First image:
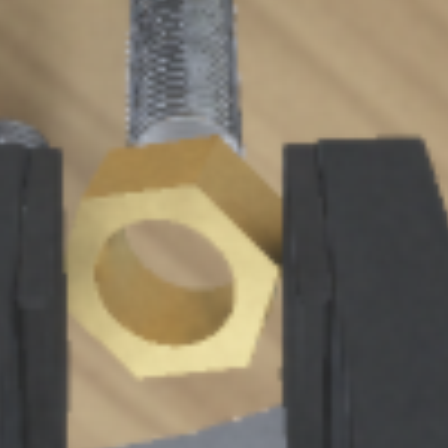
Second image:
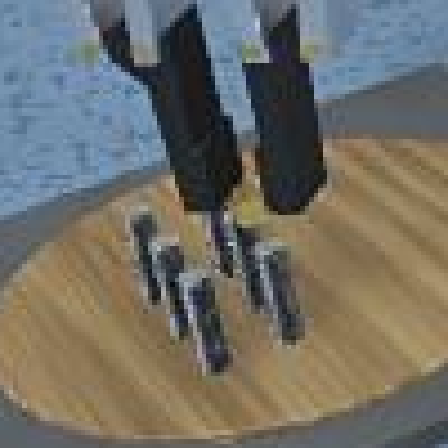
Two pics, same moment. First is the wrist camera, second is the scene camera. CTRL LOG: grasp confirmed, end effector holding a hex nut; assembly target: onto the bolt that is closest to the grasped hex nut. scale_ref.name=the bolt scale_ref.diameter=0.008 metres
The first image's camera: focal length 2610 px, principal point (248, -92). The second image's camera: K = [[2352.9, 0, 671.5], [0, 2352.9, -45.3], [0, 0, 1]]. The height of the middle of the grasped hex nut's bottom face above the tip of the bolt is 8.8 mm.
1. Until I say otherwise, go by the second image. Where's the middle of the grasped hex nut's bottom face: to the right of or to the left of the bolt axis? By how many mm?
0.5 mm right
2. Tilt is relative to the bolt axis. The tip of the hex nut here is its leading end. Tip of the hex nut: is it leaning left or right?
Right.
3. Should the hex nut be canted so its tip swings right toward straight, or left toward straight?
Left
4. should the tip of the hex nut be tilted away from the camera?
yes
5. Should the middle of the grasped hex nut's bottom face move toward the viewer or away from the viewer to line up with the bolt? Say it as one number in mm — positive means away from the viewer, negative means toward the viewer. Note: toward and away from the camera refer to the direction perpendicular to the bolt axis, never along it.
-0.4
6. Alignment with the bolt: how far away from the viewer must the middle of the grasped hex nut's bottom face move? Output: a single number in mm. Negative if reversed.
-0.4
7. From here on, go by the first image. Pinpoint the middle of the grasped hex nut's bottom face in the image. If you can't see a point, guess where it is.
(191, 228)
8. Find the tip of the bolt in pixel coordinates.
(185, 168)
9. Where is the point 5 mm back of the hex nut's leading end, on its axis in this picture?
(172, 268)
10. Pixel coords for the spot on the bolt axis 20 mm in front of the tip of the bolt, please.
(189, 334)
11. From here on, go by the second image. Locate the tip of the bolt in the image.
(269, 245)
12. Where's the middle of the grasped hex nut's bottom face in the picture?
(264, 213)
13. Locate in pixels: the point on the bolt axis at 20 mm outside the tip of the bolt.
(252, 174)
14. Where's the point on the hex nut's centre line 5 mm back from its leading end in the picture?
(255, 196)
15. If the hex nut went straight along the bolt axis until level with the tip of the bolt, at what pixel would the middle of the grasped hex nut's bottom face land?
(271, 244)
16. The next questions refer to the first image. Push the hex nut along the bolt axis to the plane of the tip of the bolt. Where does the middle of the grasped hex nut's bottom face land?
(189, 160)
